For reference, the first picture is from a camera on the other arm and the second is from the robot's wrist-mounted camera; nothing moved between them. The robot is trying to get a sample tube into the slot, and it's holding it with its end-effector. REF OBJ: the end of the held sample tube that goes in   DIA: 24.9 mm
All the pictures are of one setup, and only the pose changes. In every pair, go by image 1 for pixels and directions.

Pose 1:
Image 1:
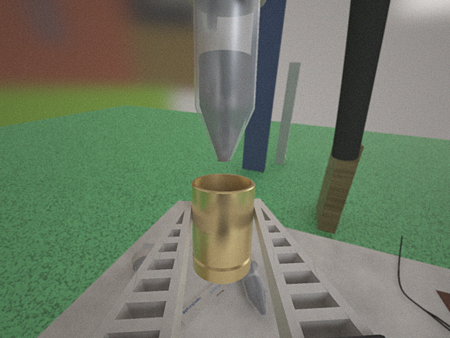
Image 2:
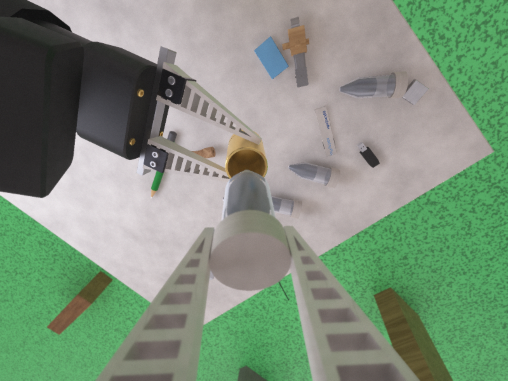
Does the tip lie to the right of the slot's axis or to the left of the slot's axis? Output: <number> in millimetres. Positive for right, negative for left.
0.0

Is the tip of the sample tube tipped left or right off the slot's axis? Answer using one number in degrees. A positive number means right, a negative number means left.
0

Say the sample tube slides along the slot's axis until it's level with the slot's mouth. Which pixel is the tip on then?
(223,181)

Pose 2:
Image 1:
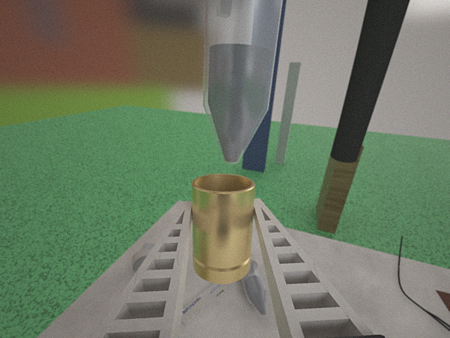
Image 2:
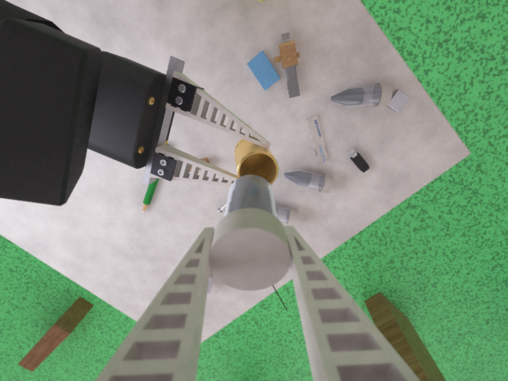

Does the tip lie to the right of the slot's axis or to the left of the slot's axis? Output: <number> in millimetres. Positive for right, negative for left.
3.2

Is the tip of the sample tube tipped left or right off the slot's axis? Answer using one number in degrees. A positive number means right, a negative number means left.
-3

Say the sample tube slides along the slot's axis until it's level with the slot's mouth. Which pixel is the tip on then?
(230,185)

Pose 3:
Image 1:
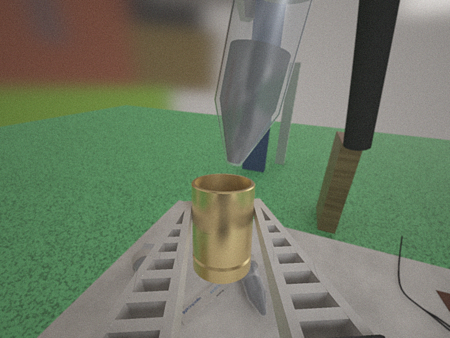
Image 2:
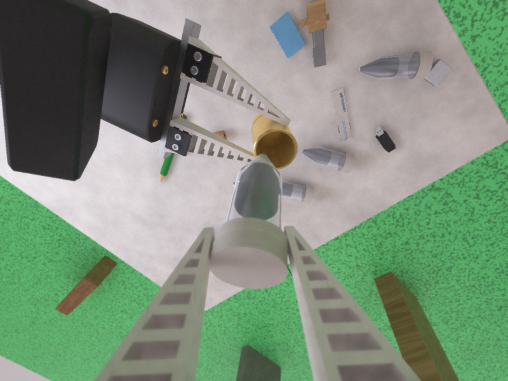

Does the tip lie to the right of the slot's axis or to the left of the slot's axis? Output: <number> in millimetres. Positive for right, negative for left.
4.1

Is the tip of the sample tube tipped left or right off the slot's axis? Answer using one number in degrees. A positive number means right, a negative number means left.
-11

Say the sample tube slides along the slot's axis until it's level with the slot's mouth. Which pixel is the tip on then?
(232,188)

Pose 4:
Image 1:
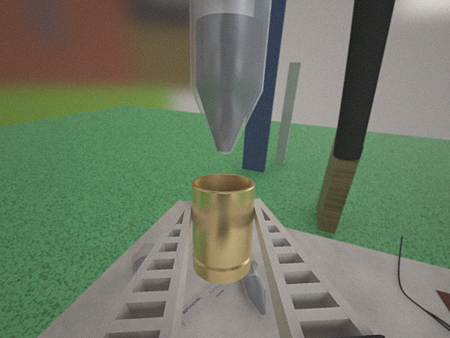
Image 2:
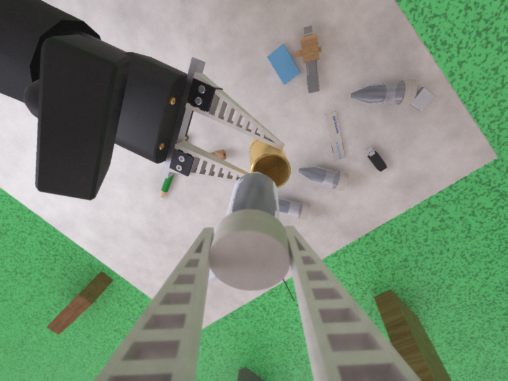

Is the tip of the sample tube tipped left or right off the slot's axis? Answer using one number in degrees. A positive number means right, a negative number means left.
-1

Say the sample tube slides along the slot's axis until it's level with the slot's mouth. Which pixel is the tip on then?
(223,190)
